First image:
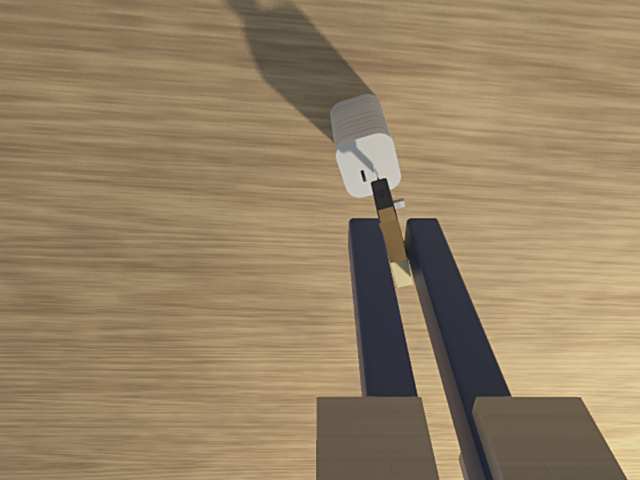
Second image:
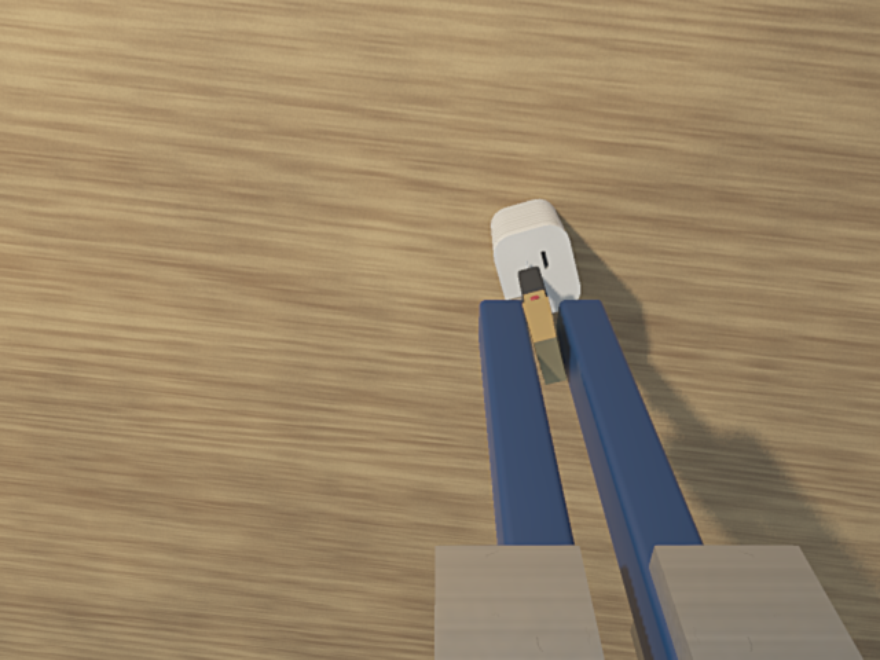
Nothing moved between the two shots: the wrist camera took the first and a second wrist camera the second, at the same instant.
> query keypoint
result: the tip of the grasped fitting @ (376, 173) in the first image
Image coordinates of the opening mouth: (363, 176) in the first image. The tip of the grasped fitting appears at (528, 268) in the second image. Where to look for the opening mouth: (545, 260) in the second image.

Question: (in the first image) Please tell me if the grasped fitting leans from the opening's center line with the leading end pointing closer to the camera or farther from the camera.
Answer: Farther
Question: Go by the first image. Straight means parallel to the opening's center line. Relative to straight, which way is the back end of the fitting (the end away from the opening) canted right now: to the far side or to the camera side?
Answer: Camera side
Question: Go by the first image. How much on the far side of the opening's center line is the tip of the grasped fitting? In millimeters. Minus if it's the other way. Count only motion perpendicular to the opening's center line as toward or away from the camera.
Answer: -0.8
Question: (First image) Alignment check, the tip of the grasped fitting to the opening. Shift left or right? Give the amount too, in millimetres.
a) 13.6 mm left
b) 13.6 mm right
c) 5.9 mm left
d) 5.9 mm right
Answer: c
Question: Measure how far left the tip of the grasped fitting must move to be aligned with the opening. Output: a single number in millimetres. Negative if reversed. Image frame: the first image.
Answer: 5.9
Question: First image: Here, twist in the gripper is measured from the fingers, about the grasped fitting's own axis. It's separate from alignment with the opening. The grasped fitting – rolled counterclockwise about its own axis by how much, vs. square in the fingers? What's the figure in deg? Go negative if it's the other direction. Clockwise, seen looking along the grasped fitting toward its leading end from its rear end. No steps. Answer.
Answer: 17
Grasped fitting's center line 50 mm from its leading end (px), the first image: (396, 250)
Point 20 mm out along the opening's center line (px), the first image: (369, 204)
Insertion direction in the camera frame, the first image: [-0.05, -0.67, 0.74]
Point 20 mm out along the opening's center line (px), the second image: (552, 281)
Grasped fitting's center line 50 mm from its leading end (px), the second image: (545, 338)
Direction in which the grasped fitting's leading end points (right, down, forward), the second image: [0.04, -0.44, 0.90]
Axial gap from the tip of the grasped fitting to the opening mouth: 1.7 mm
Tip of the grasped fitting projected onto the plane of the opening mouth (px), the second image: (527, 266)
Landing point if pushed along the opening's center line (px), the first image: (376, 171)
